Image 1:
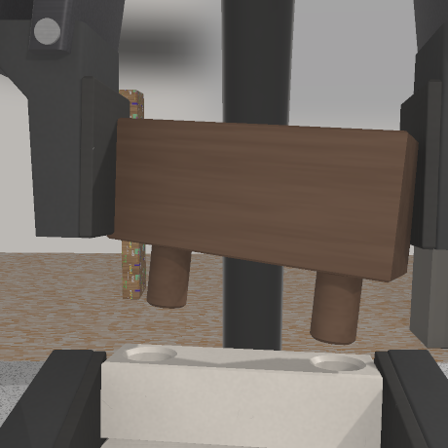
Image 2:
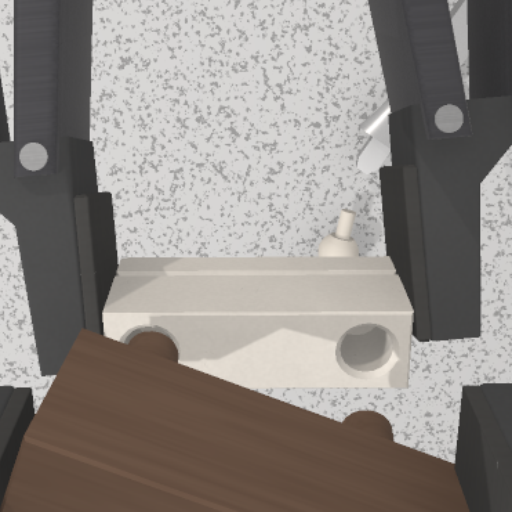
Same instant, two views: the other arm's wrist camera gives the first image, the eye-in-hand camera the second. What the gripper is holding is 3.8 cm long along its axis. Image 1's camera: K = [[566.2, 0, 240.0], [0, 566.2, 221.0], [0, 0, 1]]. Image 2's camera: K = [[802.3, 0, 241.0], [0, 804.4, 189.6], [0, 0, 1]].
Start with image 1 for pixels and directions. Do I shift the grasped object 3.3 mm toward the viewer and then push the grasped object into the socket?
No. Tilt the grasped object's back end 4° to the left, pivoting on its leading end. Turn it 21° anticlockwise, as seen from its back end. Then make that move, and push it straight in.
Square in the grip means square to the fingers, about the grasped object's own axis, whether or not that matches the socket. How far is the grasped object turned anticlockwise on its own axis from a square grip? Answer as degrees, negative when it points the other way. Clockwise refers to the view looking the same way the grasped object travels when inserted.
-21
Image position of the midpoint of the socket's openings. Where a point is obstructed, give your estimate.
(242, 358)
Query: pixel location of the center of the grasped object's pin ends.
(243, 320)
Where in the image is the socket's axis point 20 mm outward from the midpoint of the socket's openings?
(245, 255)
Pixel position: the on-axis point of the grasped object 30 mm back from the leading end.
(259, 171)
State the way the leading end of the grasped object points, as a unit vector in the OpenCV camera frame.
[-0.10, 0.99, 0.05]
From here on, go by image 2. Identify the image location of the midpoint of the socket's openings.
(258, 352)
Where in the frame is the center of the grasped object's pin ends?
(260, 391)
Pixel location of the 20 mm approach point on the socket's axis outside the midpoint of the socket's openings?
(260, 425)
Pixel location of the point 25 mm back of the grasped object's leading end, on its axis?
(248, 499)
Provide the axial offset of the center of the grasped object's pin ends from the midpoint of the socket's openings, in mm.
6.6 mm
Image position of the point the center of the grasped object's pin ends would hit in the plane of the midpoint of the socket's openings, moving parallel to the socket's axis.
(259, 369)
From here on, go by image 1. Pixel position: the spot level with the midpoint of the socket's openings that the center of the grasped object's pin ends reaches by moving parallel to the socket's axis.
(242, 353)
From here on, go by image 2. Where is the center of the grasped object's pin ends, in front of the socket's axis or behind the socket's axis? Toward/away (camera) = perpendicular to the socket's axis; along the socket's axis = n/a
behind
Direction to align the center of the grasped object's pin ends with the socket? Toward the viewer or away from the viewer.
toward
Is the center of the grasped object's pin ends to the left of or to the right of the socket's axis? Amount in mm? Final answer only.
right, 0.1 mm
